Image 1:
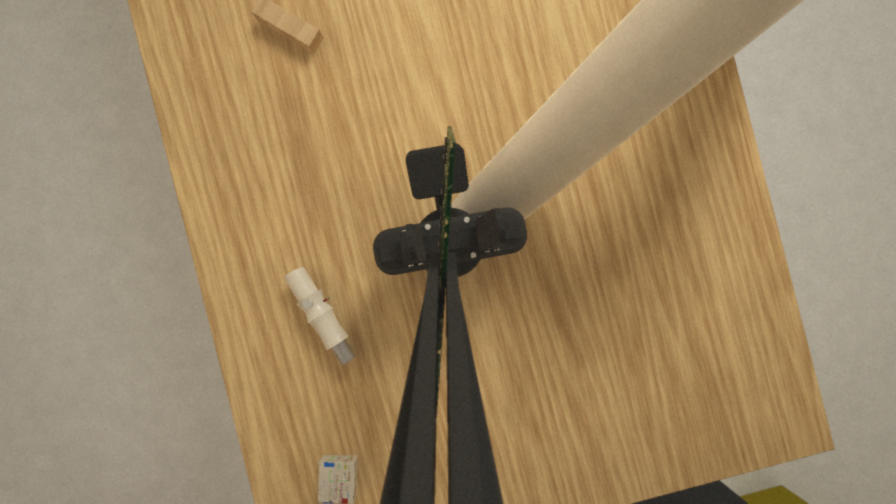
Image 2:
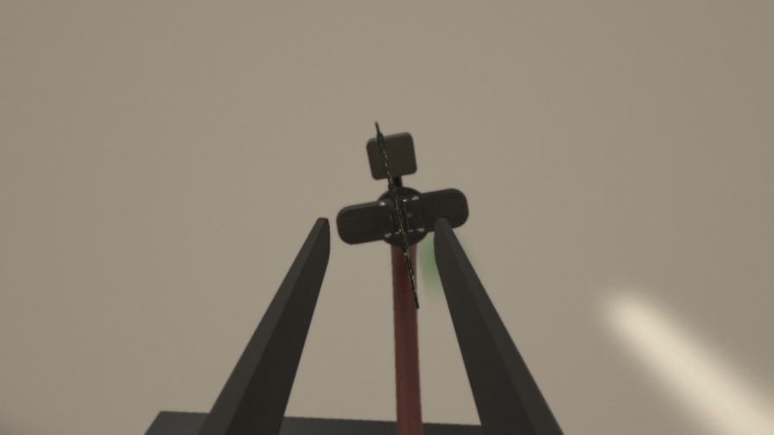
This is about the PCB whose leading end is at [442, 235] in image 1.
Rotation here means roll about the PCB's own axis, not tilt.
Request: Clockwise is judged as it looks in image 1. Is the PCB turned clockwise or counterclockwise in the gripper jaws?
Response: Clockwise
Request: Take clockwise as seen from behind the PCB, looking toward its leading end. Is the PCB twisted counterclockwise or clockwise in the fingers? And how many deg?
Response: 3° clockwise
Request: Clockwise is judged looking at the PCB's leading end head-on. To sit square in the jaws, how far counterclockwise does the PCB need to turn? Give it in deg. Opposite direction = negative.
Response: -3
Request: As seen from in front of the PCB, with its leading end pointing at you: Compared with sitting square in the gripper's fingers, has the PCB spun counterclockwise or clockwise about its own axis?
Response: Counterclockwise
